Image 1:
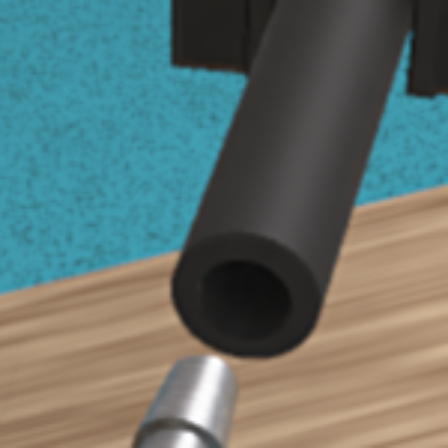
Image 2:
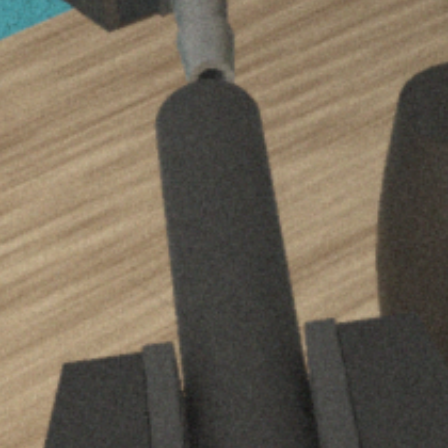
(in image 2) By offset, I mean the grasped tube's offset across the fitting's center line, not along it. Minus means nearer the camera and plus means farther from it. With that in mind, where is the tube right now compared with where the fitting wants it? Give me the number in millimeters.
-0.9 mm

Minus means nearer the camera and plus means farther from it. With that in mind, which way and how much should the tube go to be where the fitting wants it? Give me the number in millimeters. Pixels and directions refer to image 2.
+0.9 mm

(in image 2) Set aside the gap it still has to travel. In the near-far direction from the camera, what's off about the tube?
It's too near the camera.

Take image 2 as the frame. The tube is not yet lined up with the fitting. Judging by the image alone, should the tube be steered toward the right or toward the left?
Toward the right
